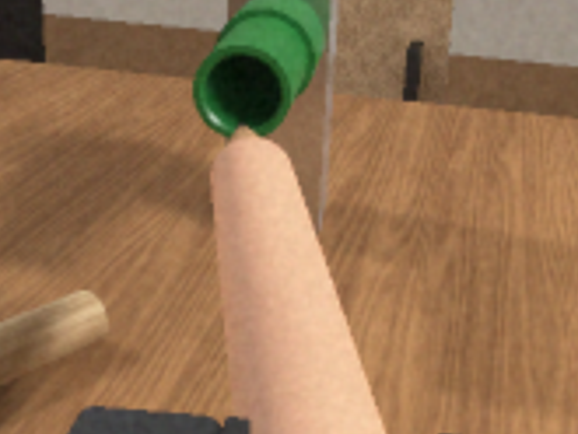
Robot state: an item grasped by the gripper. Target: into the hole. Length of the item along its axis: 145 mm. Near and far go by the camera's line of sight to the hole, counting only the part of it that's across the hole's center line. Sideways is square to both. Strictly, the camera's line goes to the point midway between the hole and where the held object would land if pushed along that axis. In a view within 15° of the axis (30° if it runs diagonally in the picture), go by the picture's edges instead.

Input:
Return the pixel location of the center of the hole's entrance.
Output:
(241, 93)
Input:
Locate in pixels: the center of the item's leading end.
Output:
(241, 126)
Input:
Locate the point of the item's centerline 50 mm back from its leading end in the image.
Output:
(258, 206)
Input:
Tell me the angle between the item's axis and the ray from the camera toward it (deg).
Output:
16 degrees
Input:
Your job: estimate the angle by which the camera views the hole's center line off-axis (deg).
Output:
18 degrees
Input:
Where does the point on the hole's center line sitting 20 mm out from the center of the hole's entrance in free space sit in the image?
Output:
(225, 118)
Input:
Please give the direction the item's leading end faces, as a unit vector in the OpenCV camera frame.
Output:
[-0.19, -0.31, 0.93]
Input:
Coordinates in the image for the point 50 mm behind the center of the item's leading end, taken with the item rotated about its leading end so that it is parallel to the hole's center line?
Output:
(189, 214)
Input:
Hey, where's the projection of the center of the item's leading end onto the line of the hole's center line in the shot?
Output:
(230, 110)
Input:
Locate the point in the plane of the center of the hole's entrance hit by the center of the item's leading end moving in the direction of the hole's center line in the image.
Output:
(251, 108)
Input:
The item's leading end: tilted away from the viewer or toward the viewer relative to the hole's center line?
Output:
Away
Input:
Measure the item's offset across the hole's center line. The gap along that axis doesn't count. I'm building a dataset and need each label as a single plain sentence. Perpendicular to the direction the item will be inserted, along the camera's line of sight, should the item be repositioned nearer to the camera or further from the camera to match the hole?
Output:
It should be repositioned nearer to the camera.
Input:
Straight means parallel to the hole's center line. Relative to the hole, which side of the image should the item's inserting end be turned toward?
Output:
Right
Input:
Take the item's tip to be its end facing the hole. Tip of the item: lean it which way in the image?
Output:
Right
